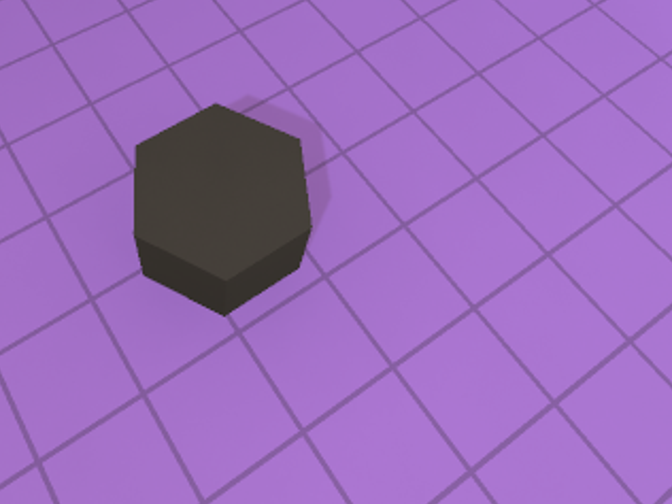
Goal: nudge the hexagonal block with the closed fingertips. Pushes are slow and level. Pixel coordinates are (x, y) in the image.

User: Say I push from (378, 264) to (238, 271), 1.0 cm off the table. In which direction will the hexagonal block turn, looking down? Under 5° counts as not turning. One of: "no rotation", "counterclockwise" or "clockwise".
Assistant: clockwise
